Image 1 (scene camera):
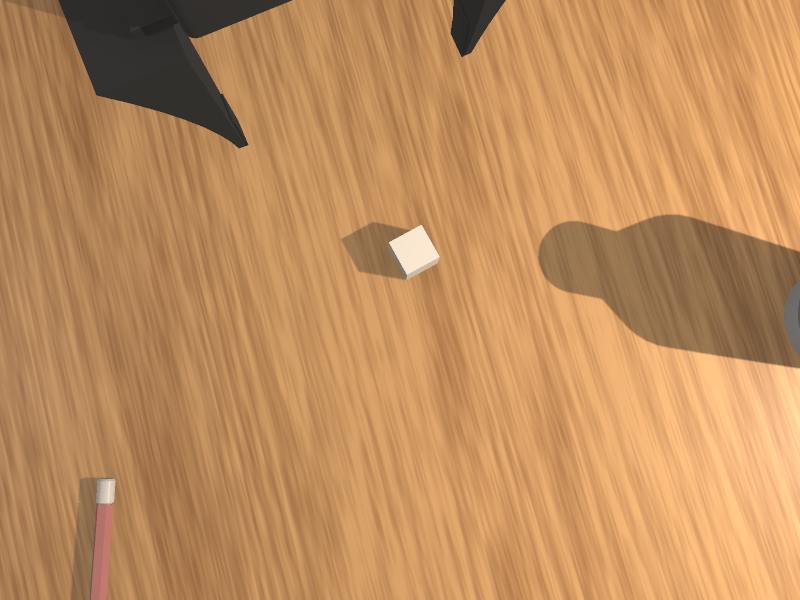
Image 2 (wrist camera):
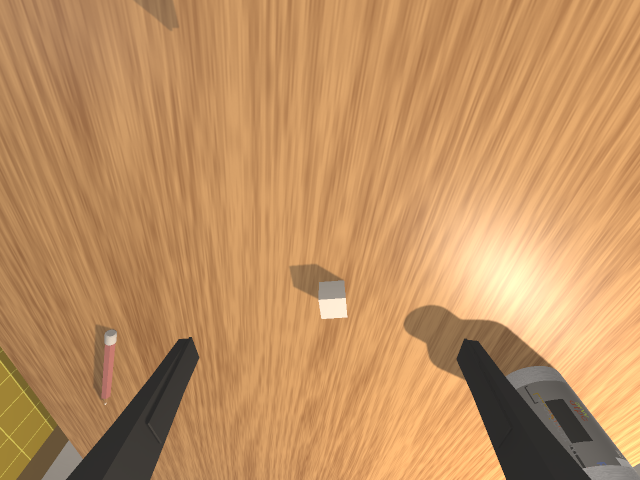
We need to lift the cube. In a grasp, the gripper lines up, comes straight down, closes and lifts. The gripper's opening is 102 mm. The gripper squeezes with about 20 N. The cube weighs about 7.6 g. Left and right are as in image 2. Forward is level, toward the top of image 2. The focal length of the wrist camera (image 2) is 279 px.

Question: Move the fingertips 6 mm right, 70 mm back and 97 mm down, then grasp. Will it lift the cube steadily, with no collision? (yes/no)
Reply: yes
